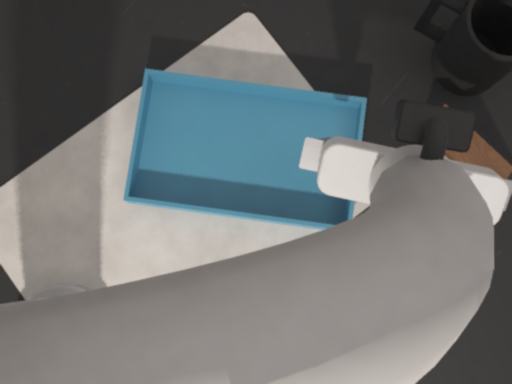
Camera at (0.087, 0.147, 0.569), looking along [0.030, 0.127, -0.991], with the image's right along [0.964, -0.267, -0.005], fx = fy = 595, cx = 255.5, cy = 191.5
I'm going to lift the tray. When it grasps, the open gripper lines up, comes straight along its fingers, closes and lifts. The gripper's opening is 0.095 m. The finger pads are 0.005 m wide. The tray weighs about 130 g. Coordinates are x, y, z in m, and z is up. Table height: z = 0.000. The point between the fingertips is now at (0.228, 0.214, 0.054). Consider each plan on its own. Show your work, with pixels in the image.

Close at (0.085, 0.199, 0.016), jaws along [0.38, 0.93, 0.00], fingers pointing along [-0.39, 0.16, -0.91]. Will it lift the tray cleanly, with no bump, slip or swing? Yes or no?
Open fingertips: (236, 267) and (248, 165)
Their height above the table: 0.016 m
Way in: clear.
The fingers overlap it by 0.012 m from their tips.
Width at the pads: 0.003 m
Once gripped, the pads press on it head-on.
Weight: about 130 g
Center of mass: (246, 152)
The pads can hold that.
Answer: Yes

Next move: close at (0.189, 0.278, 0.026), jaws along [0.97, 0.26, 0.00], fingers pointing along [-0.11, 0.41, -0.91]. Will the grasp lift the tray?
Open fingertips: (282, 129) and (369, 79)
Their height above the table: 0.026 m
Way in: clear.
The fingers overlap it by 0.002 m from their tips.
They meet a corner or a slope.
That's too steep for friction to hold.
Answer: No
